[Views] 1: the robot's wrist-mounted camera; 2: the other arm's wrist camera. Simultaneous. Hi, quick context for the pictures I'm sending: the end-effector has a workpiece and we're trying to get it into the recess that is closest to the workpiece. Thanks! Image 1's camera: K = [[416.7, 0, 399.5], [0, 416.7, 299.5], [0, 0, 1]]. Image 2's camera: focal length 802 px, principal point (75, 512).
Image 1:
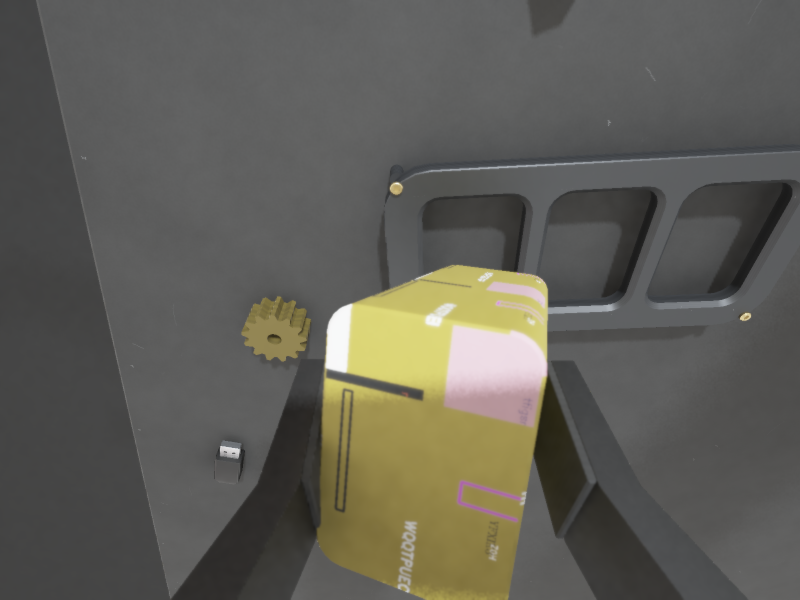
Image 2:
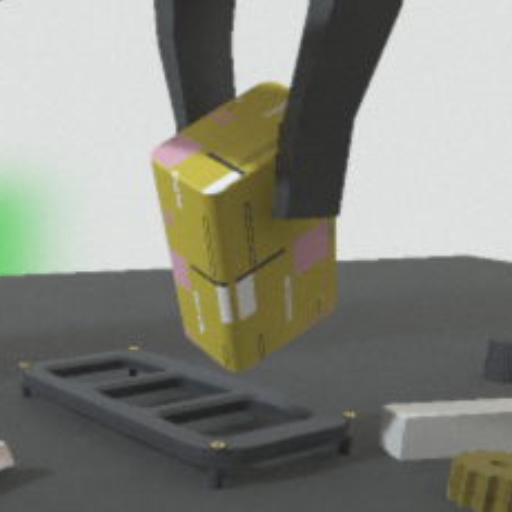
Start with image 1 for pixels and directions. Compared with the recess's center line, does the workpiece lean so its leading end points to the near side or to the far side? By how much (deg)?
32 degrees to the far side
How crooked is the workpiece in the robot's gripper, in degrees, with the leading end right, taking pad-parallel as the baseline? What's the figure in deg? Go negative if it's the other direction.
20
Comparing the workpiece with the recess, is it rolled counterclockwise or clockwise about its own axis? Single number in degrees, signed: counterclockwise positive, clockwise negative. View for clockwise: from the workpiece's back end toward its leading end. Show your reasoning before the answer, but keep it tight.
Across its leading end, its midline runs from (433, 334) to (535, 353)
Matched to the recess, that would run from (433, 337) to (536, 349)
So it's rolled about 4° clockwise
Answer: -4
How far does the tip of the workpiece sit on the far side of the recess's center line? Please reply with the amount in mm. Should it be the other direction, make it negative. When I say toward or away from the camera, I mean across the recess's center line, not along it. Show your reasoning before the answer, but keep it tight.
Image 1: leading end at (482, 343), recess at (471, 262)
Image 2: leading end at (259, 319), recess at (235, 413)
Let g be the gap along the axis, d the offset away from image 1's camera, and s the offset to the right in image 1
s ≈ -2.6 mm
In image 1 it looks 27.7 mm out along the axis: 0.57 g + 0.82 d + 0.01 s = 27.7
In image 2 it looks 37.2 mm out along the axis: 0.96 g + 0.23 d + 0.16 s = 37.2
Solving: g = 37.3 mm, d = 7.9 mm
Answer: 7.9
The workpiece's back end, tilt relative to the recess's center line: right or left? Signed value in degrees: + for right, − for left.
-11
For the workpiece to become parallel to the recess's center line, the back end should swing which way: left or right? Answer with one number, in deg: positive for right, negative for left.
11
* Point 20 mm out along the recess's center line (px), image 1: (479, 293)
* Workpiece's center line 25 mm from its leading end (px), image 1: (470, 366)
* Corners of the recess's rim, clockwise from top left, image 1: (421, 203), (529, 197), (512, 311), (424, 315)
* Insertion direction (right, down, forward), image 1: [0.00, -0.62, 0.78]
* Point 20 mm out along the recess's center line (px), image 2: (238, 365)
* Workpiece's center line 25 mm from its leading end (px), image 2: (254, 268)
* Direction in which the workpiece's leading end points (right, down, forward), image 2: [0.26, 0.55, 0.79]
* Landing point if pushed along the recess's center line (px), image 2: (252, 411)
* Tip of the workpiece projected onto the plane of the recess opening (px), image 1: (468, 279)
